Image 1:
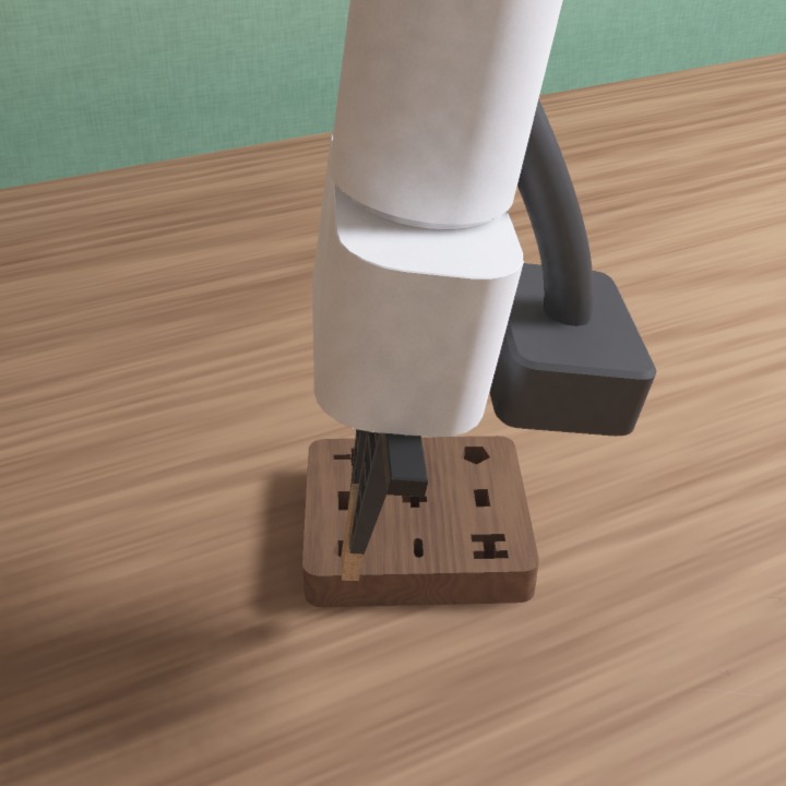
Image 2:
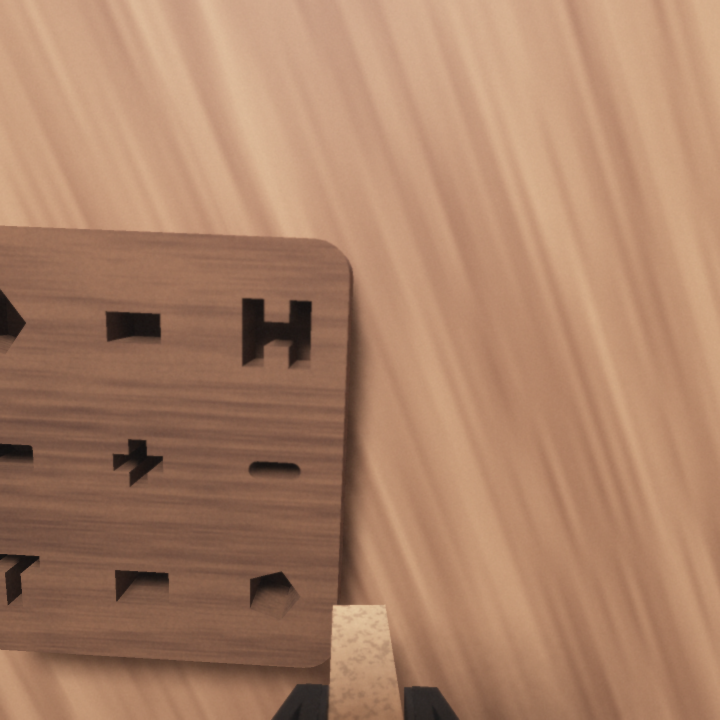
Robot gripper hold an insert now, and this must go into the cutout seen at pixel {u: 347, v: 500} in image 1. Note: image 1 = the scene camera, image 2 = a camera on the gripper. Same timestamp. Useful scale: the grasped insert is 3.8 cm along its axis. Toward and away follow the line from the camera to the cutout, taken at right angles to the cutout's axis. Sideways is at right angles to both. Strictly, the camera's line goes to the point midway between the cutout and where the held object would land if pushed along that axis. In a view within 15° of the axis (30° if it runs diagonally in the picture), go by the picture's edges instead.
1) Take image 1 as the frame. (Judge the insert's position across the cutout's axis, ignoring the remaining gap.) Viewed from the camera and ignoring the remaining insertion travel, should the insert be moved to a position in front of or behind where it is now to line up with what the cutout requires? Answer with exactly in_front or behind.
behind

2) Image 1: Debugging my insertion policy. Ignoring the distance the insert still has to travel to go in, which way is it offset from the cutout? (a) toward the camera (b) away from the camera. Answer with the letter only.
a

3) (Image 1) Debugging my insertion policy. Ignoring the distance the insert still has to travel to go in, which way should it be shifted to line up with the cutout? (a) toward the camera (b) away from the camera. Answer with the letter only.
b

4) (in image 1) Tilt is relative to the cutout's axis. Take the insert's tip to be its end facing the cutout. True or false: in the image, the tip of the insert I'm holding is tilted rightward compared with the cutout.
False

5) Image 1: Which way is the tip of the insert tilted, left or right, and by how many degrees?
Left, 7 degrees

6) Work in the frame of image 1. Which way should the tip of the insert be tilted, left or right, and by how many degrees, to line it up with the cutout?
Right, 7 degrees

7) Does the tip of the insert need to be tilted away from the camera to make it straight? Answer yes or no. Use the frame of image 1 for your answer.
no

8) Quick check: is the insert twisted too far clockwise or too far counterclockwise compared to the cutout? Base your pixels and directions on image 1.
counterclockwise

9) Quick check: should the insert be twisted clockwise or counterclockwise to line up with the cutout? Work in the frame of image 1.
clockwise
